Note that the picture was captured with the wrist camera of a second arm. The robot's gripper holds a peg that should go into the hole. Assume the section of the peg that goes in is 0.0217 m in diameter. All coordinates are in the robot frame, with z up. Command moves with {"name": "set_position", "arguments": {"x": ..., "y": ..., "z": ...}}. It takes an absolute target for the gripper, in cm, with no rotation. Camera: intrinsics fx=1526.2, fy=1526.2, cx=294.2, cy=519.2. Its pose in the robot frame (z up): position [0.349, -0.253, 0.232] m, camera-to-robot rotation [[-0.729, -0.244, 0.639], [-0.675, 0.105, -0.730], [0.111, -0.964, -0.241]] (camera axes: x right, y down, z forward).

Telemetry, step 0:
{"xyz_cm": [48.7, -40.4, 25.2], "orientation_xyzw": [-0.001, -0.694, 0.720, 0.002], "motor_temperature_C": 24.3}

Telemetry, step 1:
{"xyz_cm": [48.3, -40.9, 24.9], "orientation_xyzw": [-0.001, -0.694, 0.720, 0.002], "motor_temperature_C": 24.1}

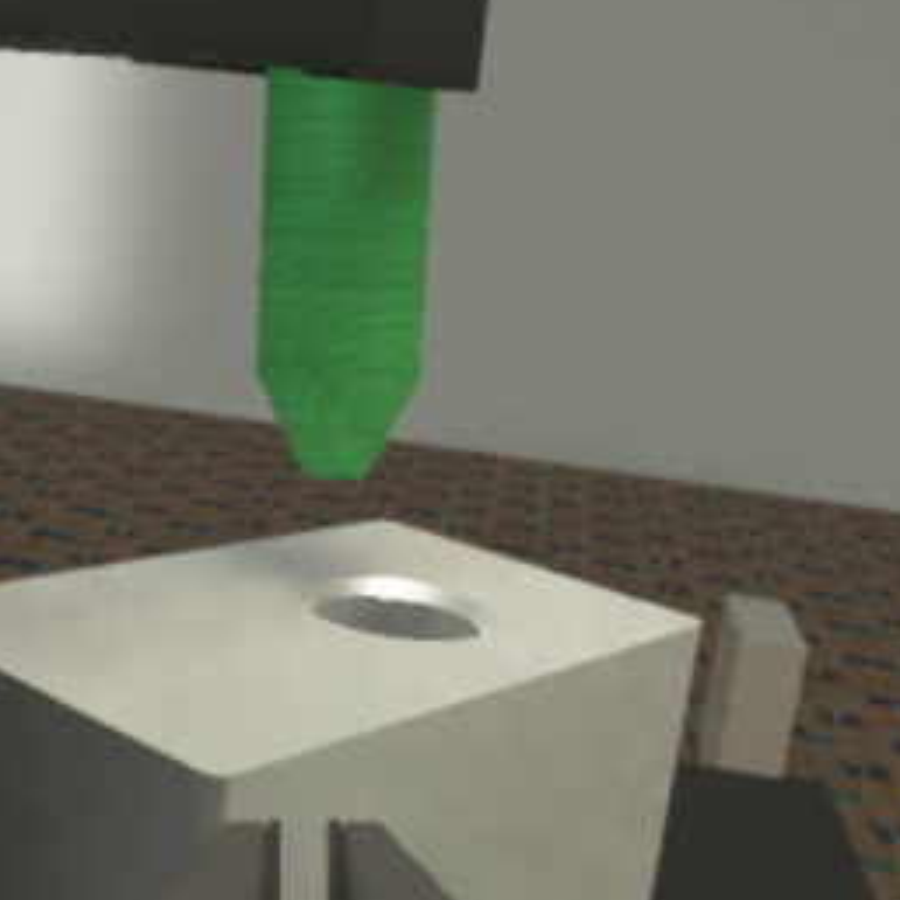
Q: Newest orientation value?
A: [-0.001, -0.694, 0.720, 0.002]

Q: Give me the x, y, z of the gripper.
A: [48.3, -40.9, 24.9]

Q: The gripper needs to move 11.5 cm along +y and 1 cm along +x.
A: {"name": "set_position", "arguments": {"x": 49.3, "y": -29.4, "z": 24.9}}
